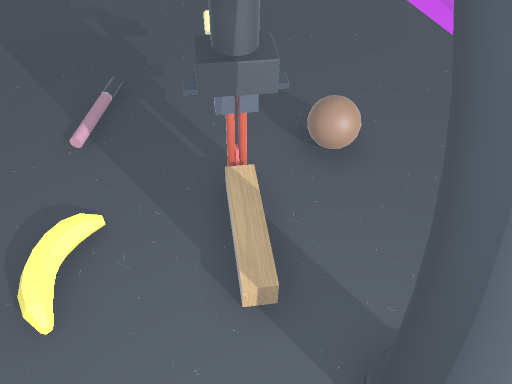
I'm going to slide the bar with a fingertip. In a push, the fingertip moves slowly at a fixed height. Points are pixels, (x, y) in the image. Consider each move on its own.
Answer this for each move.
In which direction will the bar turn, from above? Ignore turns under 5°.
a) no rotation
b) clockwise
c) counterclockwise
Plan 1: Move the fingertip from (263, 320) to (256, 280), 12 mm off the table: a
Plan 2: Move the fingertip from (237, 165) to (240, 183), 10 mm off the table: a
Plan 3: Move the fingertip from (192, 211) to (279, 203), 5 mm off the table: b
